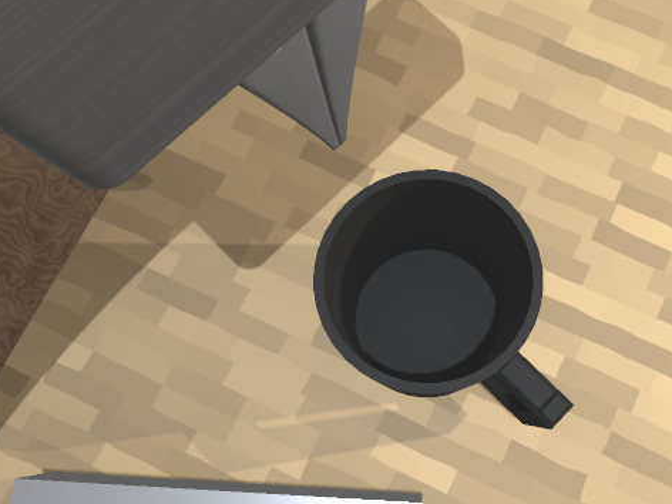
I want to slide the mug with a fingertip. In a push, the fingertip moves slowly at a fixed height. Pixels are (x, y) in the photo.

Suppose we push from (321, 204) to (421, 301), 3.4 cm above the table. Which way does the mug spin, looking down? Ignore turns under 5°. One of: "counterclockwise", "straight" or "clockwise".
straight
